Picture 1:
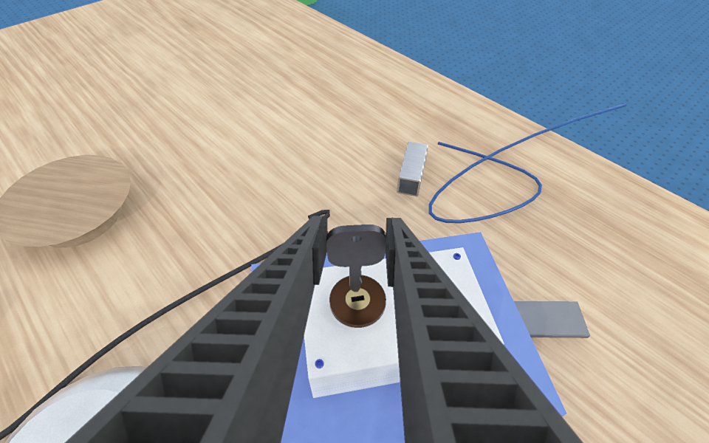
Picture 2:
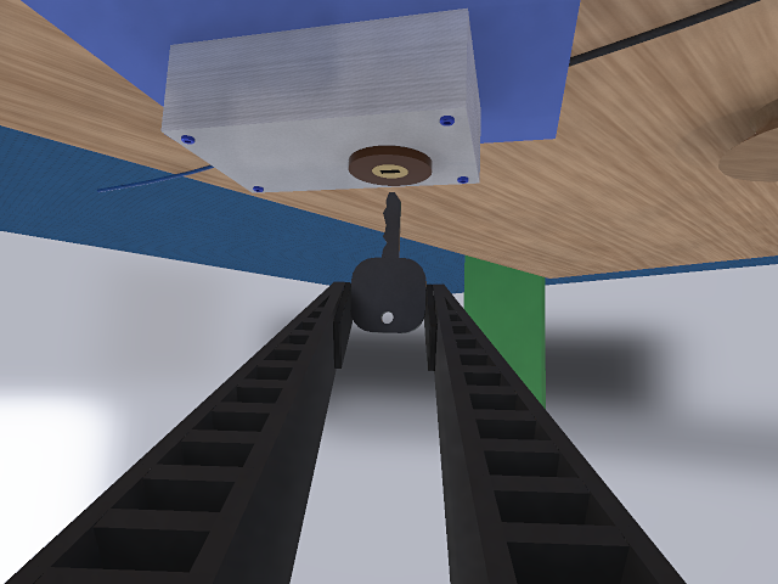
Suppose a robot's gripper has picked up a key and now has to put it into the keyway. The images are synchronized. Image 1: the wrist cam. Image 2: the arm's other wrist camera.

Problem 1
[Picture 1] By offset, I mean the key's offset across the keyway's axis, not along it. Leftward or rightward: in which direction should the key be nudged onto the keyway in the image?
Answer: Rightward
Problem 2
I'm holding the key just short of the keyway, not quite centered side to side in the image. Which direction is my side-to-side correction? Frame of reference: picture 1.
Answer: Rightward.
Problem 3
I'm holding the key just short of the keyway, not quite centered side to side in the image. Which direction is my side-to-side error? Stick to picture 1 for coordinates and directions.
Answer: Leftward.
